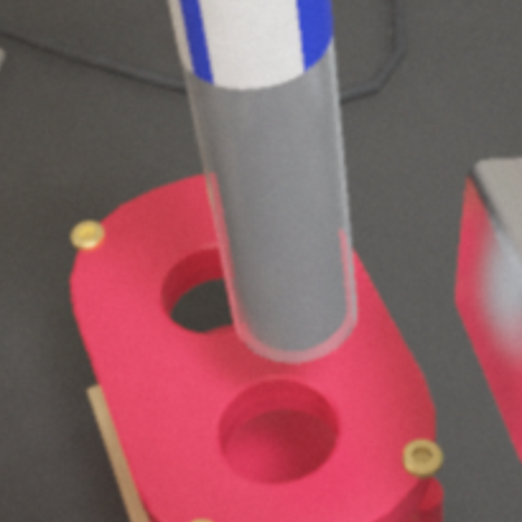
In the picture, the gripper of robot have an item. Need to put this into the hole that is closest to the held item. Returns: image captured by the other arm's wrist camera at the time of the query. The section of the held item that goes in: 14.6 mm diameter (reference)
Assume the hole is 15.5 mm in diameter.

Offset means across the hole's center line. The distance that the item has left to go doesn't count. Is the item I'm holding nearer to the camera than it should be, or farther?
It's farther than it should be.
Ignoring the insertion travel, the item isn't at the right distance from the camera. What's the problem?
It's too far from the camera.
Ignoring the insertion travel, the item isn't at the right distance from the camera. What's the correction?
Bring it closer to the camera.
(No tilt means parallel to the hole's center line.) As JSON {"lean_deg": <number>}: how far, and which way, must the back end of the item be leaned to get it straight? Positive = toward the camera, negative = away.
{"lean_deg": 1.9}
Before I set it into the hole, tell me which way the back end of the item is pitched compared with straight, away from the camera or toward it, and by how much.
Away from the camera by 1.9°
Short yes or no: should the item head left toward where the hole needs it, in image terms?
Yes
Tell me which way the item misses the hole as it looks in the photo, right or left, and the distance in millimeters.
Right, 4.4 millimeters
